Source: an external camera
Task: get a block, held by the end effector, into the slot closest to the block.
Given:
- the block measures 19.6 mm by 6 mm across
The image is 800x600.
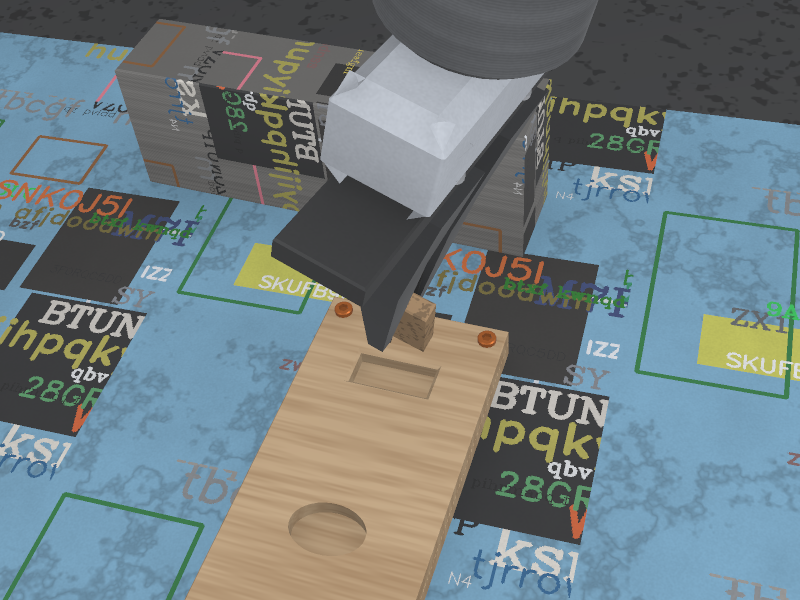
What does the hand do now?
Tilt the block's upper end 2 degrees left and 21 degrees farther from the camera, pivoting on its leading end. Twist it 11 degrees counterclockwise, as seen from its upper end. Shift the block 3.4 mm left. Then push it straight in.
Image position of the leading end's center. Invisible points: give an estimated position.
(398, 328)
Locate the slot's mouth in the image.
(392, 373)
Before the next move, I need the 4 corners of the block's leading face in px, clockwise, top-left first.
(375, 307), (430, 336), (422, 350), (367, 321)
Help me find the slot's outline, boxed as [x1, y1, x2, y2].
[348, 351, 437, 396]
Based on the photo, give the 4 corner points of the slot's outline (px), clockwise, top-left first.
(360, 351), (437, 367), (425, 396), (348, 378)
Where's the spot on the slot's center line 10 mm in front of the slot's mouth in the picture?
(390, 352)
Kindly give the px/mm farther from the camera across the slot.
2.6
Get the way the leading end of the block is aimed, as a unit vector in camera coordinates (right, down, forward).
[-0.01, 0.36, 0.93]
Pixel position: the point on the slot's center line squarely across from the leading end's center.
(387, 332)
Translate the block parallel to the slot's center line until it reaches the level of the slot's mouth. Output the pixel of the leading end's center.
(403, 370)
